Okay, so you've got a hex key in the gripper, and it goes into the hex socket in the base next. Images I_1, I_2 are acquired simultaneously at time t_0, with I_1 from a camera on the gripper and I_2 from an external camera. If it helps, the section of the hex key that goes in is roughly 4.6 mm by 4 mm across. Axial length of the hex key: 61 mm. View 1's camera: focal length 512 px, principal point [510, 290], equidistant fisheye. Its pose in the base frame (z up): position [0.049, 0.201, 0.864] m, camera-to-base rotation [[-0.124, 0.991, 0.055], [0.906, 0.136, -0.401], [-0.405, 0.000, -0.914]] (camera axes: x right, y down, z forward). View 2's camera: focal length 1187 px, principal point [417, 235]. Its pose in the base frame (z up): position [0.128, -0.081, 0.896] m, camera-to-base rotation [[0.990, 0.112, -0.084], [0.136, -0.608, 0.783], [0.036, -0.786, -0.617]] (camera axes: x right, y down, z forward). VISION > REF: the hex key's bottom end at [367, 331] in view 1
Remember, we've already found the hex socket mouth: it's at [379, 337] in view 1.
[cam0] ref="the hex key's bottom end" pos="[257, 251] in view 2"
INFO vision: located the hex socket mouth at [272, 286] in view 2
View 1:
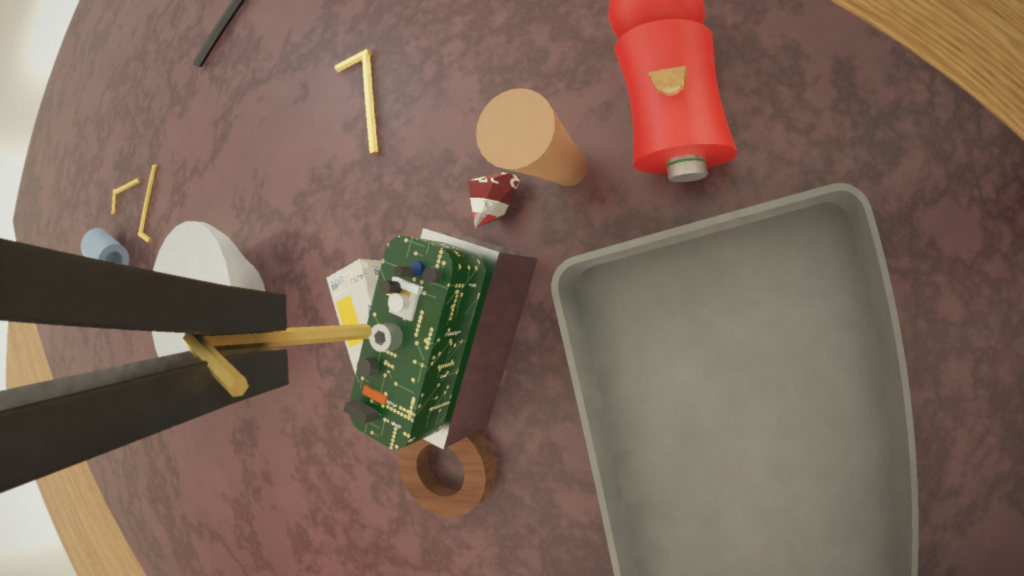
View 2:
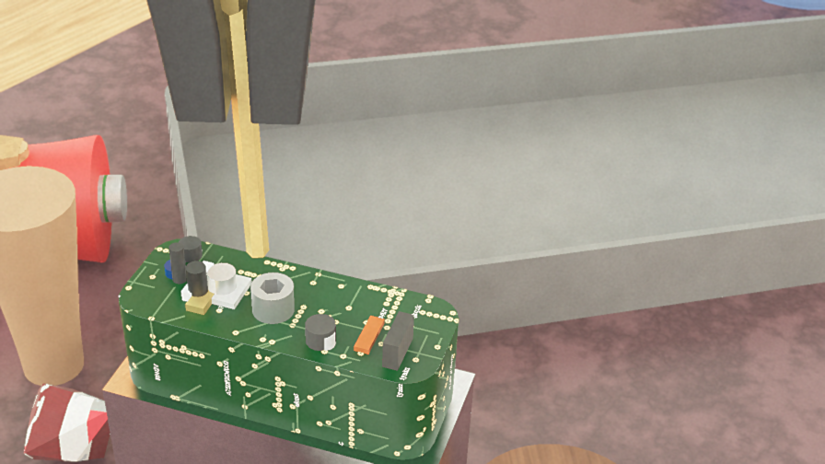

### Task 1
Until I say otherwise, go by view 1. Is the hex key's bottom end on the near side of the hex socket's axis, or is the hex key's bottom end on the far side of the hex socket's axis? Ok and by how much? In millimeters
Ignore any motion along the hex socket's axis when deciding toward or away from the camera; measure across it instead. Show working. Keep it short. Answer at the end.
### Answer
View 1: tip at [367, 331], hex socket at [379, 337]
View 2: tip at [257, 251], hex socket at [272, 286]
Let g be the gap along the axis, d the offset away from view 1's camera, and s the offset downward in view 1
s ≈ -2.5 mm
In view 1 it looks 3.6 mm out along the axis: 0.63 g + 0.78 d + 0.01 s = 3.6
In view 2 it looks 7.2 mm out along the axis: 0.76 g - 0.65 d = 7.2
Solving: g = 8.0 mm, d = -1.8 mm
Final answer: Near side, 1.8 mm
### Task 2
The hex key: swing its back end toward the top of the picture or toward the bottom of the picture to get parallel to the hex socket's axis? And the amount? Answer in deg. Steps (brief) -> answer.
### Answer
Tip at [367, 331]
50 mm back along its center line: [227, 340]
If it were straight, that would be at [234, 344]
The difference has a component of 4.9 px toward the top of the picture
At about 4.28 px/mm, that's 4.9 / 4.28 = 1.1 mm
Its back end leans asin(1.1 / 50) = 1° that way, so its tip points toward the bottom of the picture
Final answer: Down, 1 deg
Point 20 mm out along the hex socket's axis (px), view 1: [337, 343]
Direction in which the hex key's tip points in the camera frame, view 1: [0.46, 0.01, 0.89]
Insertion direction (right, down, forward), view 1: [0.40, 0.00, 0.91]
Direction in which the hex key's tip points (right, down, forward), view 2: [-0.02, 0.75, 0.66]
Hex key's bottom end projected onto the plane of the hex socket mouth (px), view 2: [259, 281]
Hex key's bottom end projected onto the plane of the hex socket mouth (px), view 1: [383, 329]
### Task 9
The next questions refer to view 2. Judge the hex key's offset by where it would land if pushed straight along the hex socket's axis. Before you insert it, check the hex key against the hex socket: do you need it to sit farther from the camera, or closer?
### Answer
Closer
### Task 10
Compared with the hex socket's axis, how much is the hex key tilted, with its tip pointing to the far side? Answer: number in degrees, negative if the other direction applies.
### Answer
+3
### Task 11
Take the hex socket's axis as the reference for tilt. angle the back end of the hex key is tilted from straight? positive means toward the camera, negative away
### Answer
+3°
